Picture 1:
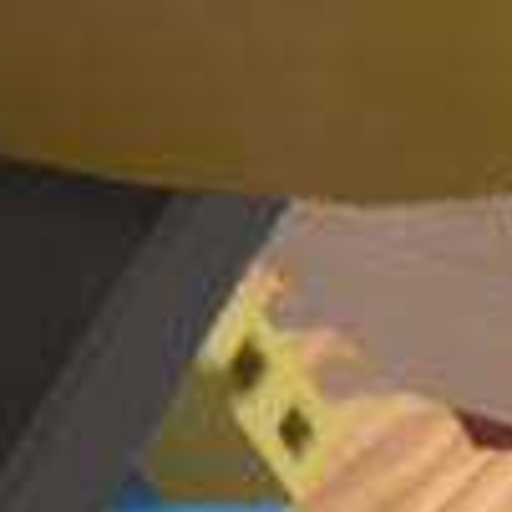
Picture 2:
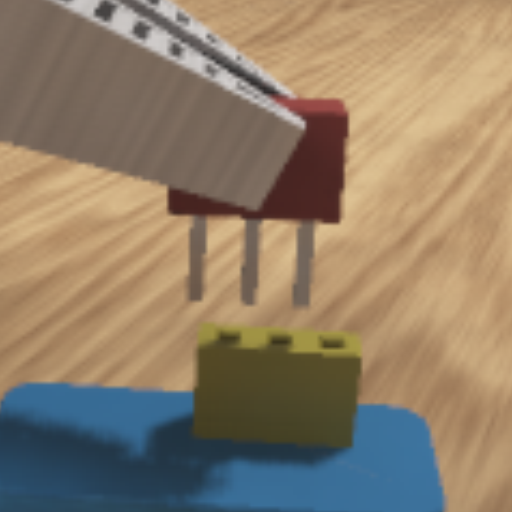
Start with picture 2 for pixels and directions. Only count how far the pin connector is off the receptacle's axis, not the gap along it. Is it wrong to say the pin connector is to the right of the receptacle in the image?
Yes
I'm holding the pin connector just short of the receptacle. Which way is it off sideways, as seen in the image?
Left.
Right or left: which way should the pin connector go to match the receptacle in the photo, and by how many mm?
Right, 5.3 mm
